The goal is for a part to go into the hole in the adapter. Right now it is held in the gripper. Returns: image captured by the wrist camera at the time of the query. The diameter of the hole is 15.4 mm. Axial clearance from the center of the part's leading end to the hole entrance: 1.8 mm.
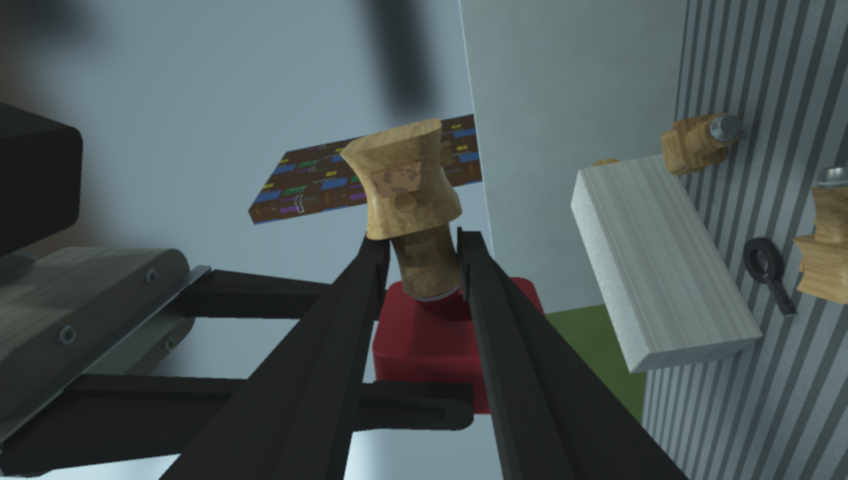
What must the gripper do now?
Tilt the part's rear end 11° to the right, pivoting on its tip. Move the part 6 mm to the right. Then slide it straight in.
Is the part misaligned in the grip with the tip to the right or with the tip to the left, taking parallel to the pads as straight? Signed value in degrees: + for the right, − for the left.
14
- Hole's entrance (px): [459, 306]
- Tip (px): [439, 301]
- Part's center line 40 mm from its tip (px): [401, 164]
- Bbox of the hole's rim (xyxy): [432, 293, 486, 321]
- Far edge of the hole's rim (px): [458, 293]
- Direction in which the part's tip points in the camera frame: [0.25, 0.90, 0.35]
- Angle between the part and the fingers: 90°
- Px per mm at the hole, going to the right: 3.6
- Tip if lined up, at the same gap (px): [459, 301]
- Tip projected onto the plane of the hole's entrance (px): [439, 307]
